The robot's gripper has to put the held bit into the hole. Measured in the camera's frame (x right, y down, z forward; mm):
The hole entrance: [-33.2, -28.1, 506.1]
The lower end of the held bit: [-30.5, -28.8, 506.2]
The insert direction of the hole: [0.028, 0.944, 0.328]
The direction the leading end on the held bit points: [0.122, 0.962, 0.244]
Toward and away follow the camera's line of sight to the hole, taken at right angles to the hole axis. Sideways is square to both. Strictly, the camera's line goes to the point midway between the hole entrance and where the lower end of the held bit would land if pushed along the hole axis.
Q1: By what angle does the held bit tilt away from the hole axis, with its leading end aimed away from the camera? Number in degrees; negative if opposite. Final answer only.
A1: -5

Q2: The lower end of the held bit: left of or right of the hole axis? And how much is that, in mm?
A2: right, 2.7 mm

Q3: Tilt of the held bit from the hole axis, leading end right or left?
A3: right
